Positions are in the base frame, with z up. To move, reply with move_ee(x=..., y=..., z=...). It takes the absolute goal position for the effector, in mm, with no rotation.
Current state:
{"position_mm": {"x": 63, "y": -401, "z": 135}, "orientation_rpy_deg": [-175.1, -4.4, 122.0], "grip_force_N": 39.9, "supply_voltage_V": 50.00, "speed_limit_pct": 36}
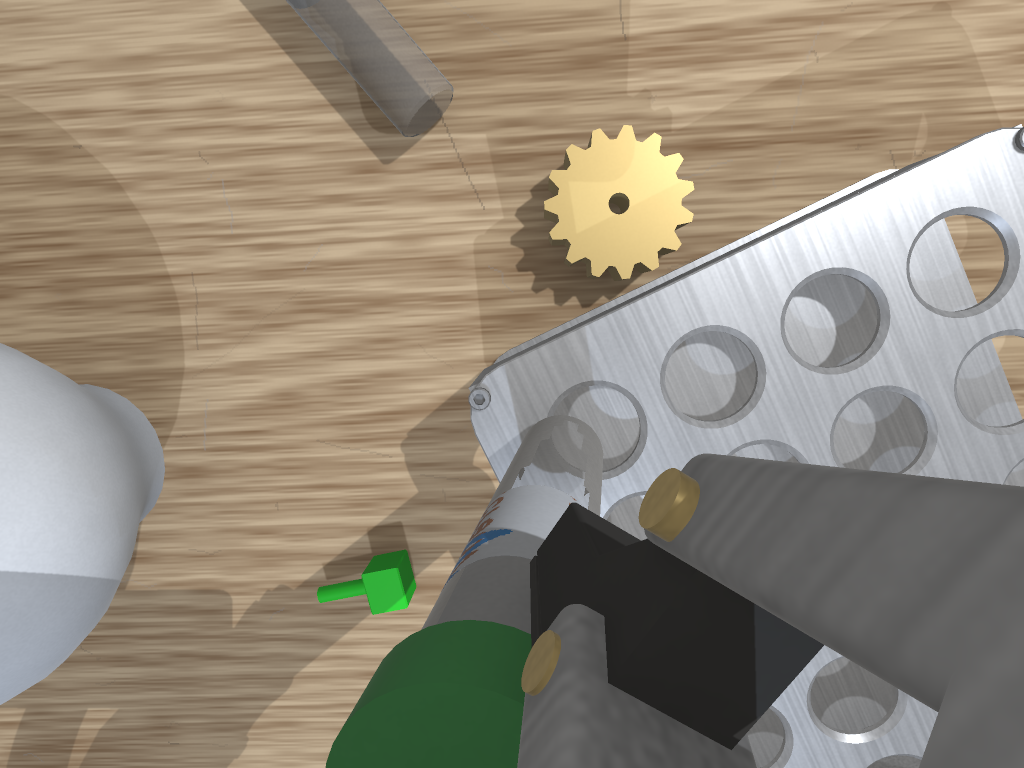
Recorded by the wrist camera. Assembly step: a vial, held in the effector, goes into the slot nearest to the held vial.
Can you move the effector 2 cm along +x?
move_ee(x=83, y=-401, z=135)
